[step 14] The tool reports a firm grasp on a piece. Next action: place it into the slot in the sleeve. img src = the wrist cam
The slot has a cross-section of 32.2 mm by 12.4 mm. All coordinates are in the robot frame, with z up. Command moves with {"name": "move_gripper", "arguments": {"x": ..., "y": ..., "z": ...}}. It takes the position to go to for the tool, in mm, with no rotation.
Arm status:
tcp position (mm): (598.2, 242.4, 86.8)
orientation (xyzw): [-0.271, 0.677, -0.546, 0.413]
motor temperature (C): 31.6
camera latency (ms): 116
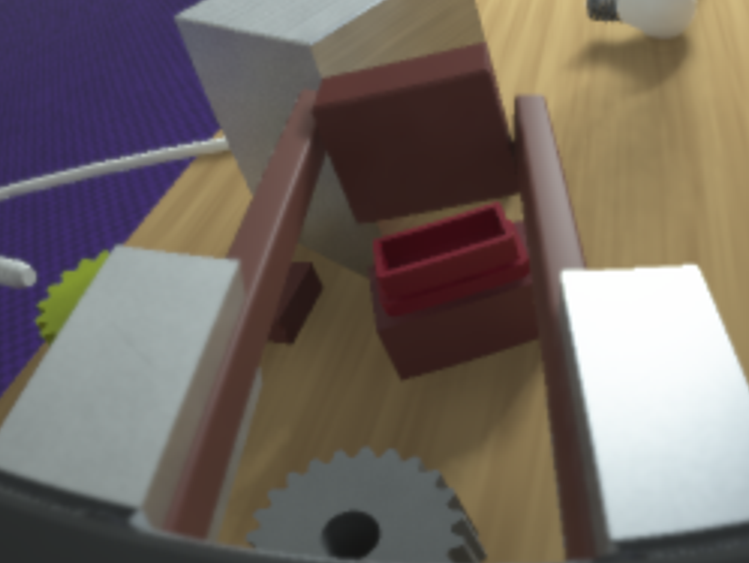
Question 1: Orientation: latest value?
[-0.271, 0.677, -0.546, 0.413]
